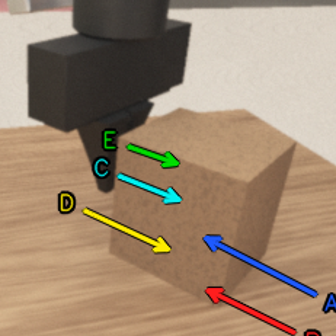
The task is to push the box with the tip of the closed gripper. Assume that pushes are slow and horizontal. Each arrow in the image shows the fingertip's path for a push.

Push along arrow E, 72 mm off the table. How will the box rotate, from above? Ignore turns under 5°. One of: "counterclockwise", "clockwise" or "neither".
neither
